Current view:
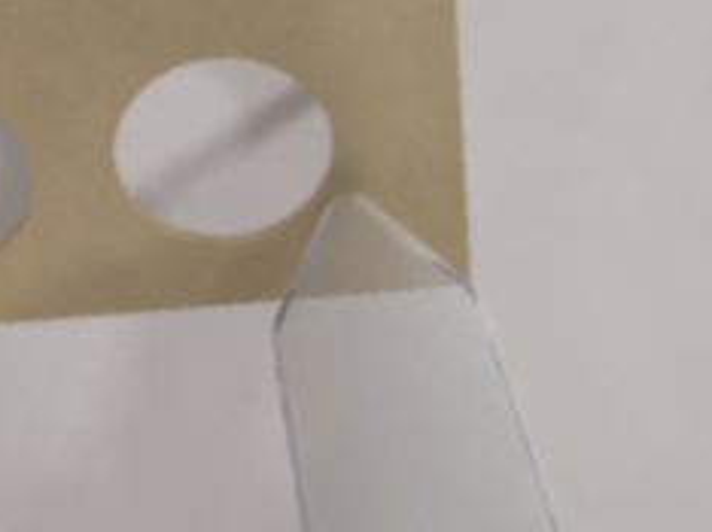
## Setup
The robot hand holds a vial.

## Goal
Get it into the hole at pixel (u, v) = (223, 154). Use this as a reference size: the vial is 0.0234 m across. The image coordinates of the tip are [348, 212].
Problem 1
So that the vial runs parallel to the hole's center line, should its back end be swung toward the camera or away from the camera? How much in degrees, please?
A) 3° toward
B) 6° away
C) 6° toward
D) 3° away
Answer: A
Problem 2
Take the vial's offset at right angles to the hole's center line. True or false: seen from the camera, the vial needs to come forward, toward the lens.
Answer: True
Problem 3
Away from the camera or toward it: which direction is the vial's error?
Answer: Away from the camera.
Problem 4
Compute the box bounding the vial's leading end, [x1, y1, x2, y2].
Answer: [324, 192, 373, 231]
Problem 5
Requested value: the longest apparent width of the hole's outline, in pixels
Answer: 220 px
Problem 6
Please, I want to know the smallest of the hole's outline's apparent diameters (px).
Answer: 186 px
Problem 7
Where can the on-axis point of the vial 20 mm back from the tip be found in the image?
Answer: [378, 330]
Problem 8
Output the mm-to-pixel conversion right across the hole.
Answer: 8.1
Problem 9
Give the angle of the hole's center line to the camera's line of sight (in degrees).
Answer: 34°
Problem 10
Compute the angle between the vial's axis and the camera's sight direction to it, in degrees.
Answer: 39°
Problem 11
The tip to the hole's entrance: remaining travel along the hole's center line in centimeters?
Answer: 0.35 cm
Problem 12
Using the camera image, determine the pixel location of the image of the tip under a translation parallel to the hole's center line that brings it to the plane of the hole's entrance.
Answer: [344, 195]
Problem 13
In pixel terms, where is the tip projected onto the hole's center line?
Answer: [225, 170]
